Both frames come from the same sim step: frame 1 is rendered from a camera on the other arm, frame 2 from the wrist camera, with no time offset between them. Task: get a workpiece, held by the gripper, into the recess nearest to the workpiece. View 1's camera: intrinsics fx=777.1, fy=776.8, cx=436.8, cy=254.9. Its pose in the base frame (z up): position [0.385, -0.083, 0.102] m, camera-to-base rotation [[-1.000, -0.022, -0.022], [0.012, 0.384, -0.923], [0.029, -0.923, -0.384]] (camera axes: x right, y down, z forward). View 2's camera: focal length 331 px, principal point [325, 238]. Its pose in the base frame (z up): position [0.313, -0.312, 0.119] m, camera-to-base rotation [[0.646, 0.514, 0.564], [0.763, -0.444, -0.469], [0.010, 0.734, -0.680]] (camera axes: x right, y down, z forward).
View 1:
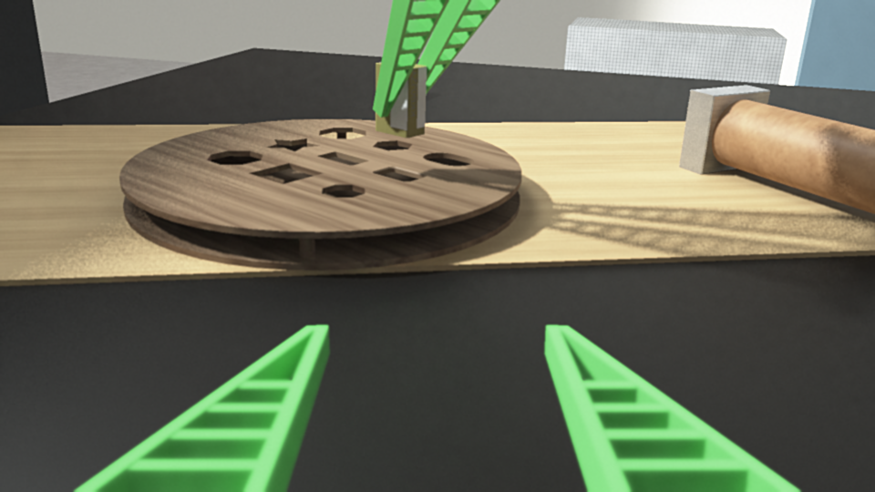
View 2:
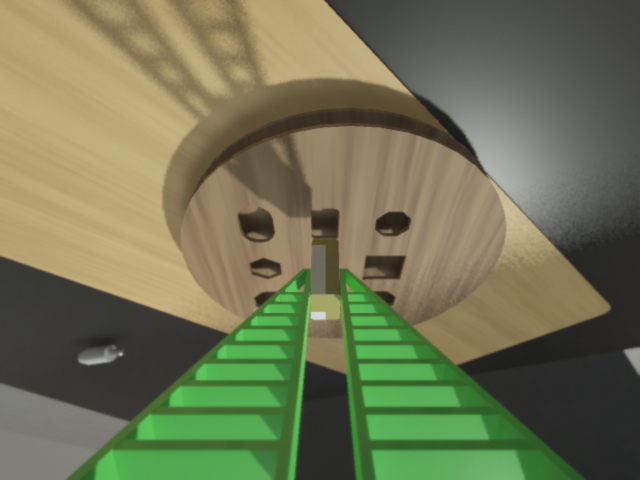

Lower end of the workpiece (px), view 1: [400, 132]
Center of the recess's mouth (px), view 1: [399, 173]
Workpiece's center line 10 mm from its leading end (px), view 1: [400, 106]
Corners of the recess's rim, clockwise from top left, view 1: [371, 172], [392, 166], [427, 175], [407, 182]
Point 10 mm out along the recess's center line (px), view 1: [399, 149]
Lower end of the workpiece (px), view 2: [325, 253]
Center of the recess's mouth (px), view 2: [324, 224]
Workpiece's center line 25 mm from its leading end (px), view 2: [325, 305]
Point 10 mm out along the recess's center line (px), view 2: [324, 241]
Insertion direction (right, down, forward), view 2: [-0.01, -0.73, 0.68]
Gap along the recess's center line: 17 mm
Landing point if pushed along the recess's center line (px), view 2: [324, 224]
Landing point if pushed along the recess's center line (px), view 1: [399, 174]
